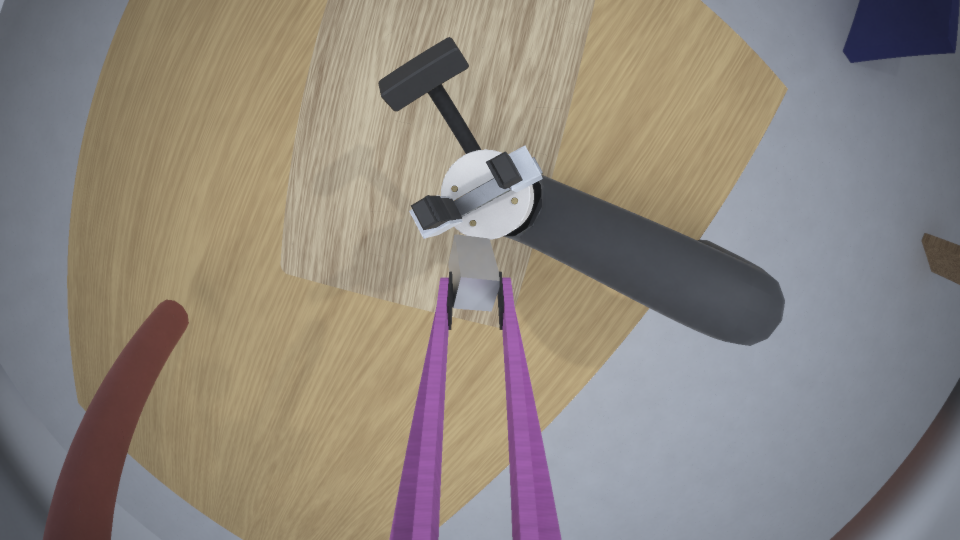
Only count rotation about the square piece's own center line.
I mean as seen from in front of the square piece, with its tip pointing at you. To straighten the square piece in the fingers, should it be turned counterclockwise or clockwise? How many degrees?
clockwise, 12°
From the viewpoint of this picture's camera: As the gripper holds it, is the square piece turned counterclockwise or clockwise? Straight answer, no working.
clockwise
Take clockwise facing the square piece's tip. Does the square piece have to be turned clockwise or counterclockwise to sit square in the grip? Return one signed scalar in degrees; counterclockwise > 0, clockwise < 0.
-12
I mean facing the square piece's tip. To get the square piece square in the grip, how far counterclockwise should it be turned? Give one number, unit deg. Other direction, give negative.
-12
